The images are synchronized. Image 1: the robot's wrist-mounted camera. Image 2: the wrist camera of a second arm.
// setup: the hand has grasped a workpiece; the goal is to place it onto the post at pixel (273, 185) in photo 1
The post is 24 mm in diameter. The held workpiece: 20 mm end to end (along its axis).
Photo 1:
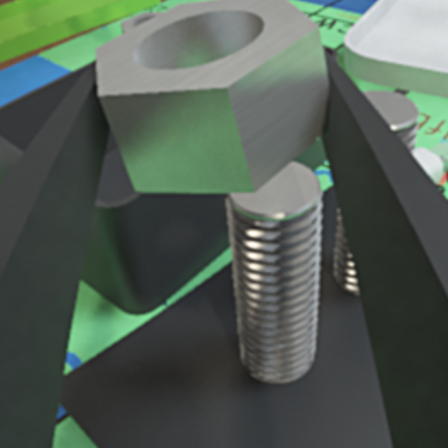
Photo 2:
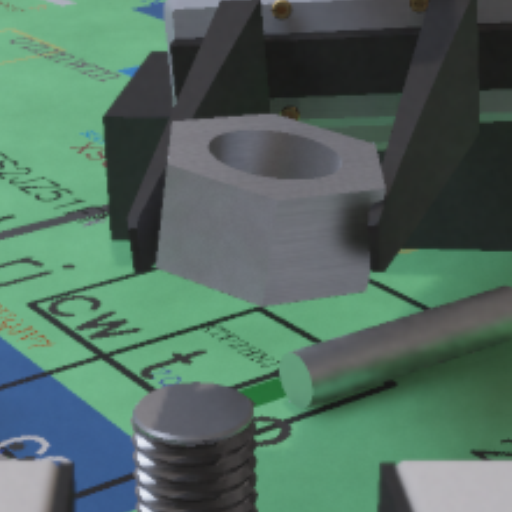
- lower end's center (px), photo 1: (223, 130)
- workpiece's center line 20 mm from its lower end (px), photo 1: (198, 39)
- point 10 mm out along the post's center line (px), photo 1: (272, 151)
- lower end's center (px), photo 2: (260, 255)
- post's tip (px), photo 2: (192, 408)
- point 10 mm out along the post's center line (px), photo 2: (190, 360)
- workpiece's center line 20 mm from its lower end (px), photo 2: (274, 155)
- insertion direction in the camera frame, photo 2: [0.05, 0.89, 0.45]
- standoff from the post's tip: 25.8 mm
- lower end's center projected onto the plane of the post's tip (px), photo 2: (262, 378)
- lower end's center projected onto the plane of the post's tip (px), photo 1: (232, 228)
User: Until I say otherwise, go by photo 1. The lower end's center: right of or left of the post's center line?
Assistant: left
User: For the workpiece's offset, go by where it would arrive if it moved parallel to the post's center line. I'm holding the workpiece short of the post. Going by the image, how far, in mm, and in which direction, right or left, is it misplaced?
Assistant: 10.1 mm, left
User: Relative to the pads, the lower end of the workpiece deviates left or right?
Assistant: right
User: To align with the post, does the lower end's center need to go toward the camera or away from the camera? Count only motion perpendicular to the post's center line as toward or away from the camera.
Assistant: away
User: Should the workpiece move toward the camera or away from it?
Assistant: away
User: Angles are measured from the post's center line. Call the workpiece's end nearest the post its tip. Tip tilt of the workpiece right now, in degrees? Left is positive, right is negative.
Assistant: -9°
